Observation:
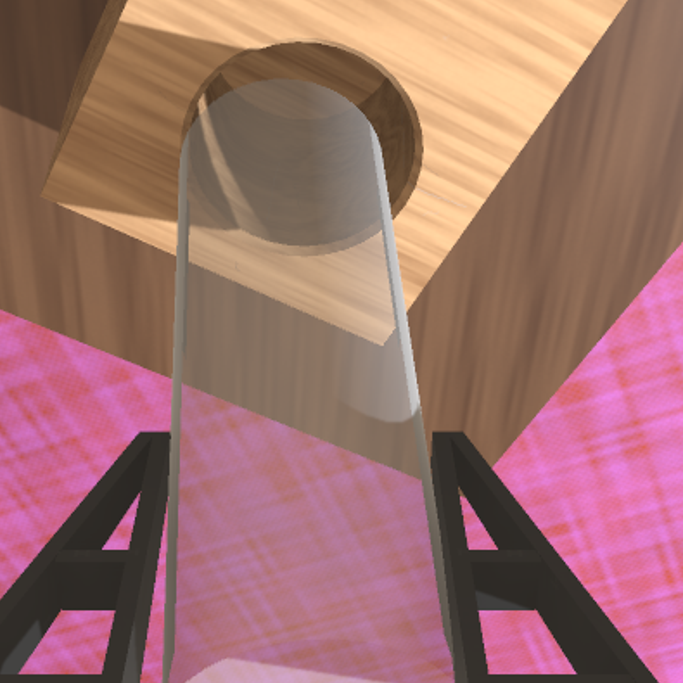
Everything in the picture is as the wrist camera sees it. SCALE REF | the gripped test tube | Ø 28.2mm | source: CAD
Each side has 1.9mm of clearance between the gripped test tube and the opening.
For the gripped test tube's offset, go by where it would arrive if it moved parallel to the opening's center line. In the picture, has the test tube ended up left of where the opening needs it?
Yes

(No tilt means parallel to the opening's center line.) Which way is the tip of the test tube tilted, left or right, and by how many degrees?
Left, 3 degrees

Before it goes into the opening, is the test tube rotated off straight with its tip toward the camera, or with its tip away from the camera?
It's rotated with its tip toward the camera.

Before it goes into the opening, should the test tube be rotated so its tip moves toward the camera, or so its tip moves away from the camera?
It should be rotated so its tip moves away from the camera.
